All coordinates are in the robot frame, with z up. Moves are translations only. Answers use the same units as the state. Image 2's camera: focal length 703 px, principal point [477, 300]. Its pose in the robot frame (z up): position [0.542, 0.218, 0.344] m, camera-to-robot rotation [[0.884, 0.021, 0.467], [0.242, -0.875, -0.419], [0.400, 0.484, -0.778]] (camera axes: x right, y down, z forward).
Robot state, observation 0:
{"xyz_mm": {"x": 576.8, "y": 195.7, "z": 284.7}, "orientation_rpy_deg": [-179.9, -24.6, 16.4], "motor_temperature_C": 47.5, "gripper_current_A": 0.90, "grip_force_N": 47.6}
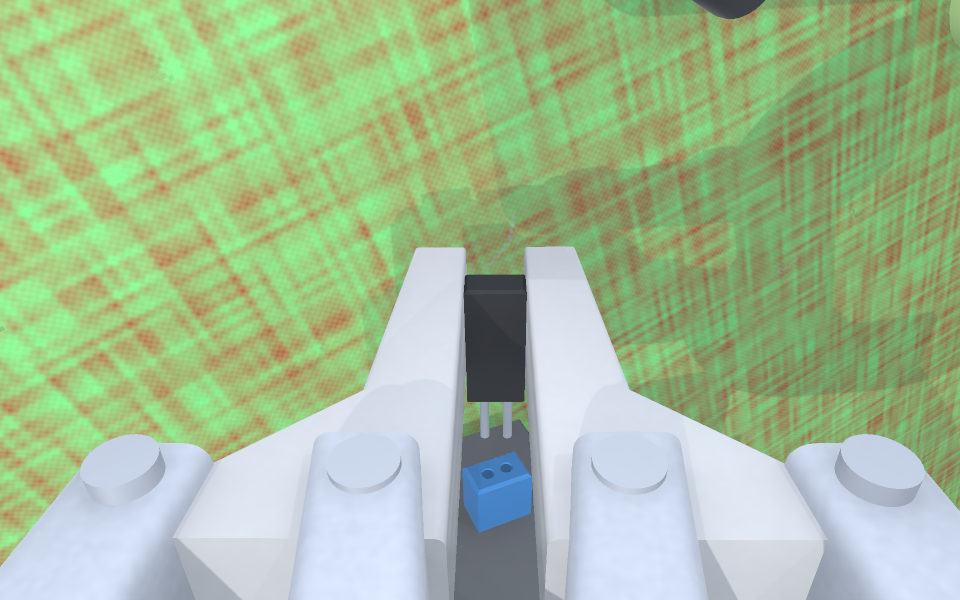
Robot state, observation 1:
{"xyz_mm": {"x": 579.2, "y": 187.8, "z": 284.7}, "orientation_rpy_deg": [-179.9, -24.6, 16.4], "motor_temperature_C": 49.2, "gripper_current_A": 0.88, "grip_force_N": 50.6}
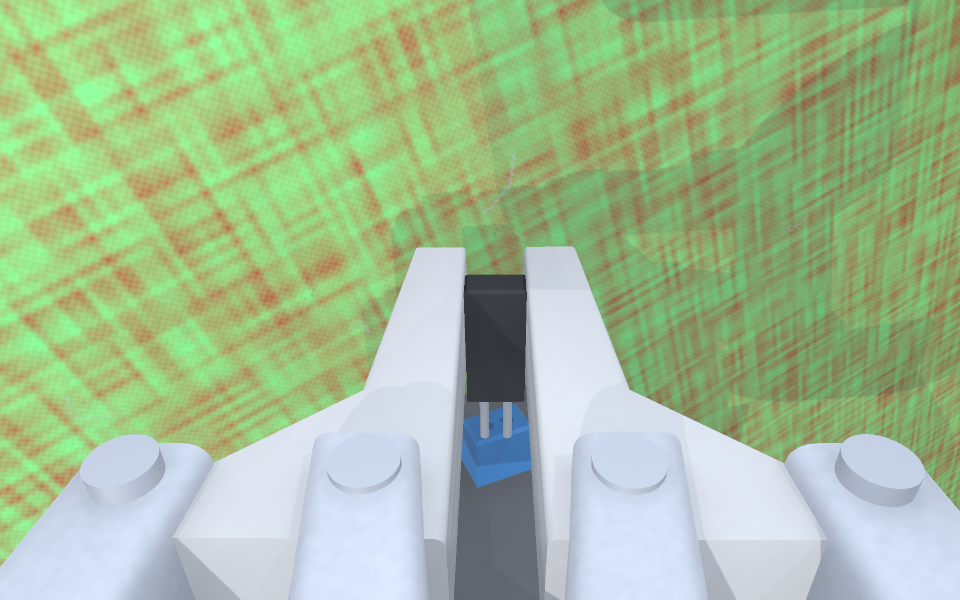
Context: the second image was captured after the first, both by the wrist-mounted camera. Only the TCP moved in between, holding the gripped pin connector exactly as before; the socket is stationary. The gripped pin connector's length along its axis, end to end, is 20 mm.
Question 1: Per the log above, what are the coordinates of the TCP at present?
{"x": 579.2, "y": 187.8, "z": 284.7}
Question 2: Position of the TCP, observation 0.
{"x": 576.8, "y": 195.7, "z": 284.7}
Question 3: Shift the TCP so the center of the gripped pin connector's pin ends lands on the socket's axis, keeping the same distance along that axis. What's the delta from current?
{"x": 1.9, "y": 0.6, "z": -4.1}
